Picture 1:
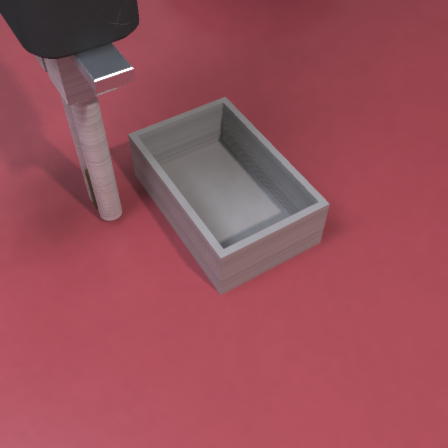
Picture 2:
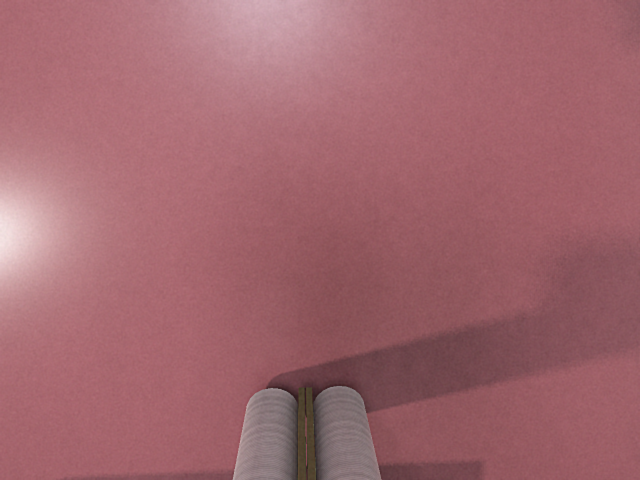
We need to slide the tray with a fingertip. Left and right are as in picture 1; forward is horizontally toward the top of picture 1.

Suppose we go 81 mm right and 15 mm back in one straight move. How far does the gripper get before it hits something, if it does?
About 28 mm
